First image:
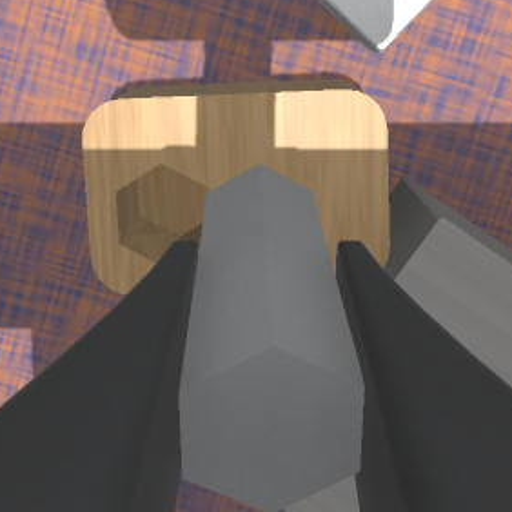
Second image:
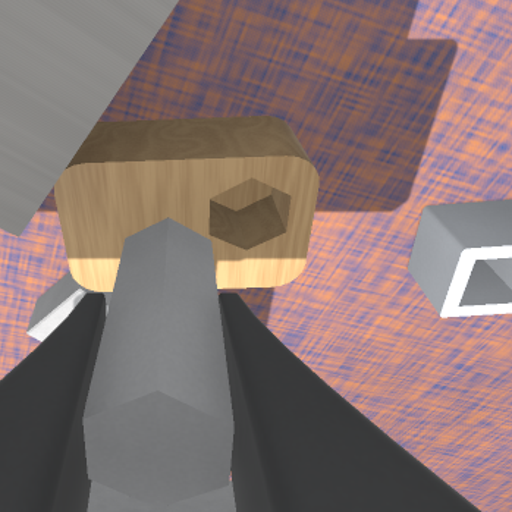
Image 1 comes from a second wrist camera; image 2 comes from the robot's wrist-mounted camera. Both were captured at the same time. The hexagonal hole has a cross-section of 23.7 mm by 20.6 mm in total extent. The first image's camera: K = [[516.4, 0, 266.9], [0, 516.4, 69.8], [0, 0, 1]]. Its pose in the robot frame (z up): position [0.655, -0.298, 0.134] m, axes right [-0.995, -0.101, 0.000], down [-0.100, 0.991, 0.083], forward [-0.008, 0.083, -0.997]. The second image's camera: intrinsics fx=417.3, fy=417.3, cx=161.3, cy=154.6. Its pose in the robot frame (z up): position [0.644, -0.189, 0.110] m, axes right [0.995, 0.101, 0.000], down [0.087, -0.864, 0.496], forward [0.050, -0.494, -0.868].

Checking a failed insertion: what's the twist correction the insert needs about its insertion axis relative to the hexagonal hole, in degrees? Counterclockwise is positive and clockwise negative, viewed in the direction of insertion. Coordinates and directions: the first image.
2°

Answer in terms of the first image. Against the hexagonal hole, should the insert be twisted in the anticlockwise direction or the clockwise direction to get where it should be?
anticlockwise

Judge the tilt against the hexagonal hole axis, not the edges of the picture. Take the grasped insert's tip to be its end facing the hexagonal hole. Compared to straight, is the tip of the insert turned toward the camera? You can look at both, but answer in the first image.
Yes

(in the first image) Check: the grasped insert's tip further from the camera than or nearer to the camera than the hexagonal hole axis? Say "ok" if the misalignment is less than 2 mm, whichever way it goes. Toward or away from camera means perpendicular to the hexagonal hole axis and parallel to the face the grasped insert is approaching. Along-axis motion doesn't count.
Nearer

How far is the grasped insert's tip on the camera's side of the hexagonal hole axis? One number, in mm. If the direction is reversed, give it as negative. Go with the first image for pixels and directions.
10.1

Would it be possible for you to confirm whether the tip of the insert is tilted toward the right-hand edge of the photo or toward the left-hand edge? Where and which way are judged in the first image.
It is tilted toward the left-hand edge.

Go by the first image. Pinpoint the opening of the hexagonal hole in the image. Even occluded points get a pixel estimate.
(164, 216)

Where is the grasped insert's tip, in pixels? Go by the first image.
(259, 218)

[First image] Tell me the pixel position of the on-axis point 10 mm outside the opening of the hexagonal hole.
(154, 234)

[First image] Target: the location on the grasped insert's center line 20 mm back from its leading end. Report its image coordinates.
(263, 284)

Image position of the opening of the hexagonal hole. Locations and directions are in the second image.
(249, 215)

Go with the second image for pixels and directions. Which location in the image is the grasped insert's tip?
(167, 260)

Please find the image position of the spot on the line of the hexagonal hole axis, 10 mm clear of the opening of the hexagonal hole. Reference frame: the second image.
(256, 241)

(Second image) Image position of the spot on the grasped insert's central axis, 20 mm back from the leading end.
(164, 320)

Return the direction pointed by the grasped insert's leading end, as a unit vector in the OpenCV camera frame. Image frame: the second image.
[0.05, -0.35, 0.94]

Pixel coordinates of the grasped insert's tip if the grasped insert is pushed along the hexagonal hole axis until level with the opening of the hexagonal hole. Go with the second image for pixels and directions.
(167, 228)

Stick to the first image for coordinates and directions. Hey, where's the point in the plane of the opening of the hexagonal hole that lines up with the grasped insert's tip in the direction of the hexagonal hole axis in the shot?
(260, 198)

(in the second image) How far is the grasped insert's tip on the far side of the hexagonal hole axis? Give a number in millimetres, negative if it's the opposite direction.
0.4
